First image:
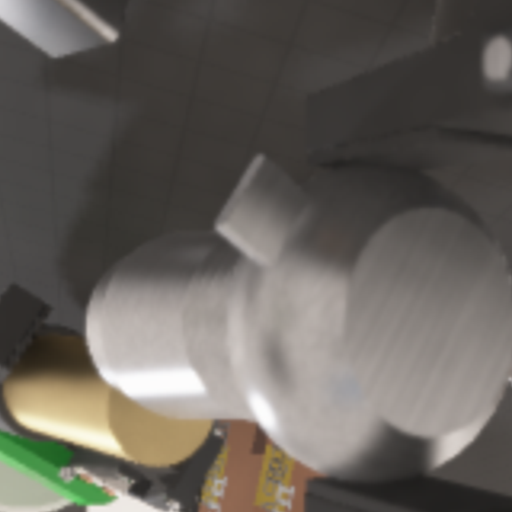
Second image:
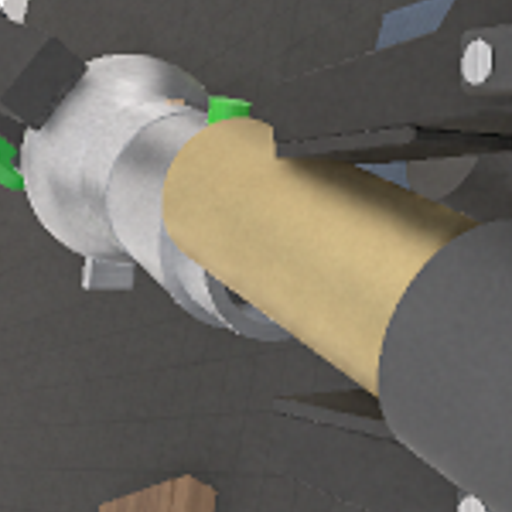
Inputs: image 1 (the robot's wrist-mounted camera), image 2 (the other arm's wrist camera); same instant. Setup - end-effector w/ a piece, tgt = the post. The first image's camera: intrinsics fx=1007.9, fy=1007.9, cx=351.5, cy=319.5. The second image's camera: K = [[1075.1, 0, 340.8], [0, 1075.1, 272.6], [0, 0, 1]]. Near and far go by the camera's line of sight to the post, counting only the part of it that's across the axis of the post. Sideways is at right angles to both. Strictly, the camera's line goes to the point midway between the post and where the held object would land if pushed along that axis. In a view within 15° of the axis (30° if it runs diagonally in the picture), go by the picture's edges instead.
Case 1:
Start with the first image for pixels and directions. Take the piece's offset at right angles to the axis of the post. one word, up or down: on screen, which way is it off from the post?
up
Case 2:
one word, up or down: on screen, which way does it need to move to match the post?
down
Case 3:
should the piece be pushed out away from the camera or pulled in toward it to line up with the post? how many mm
pushed out away from the camera, 4.0 mm
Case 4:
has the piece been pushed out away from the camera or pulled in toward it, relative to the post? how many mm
pulled in toward the camera, 4.0 mm
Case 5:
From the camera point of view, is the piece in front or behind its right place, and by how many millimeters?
In front, 4.0 mm
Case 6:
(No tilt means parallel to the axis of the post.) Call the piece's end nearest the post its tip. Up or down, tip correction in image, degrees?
Up 2°
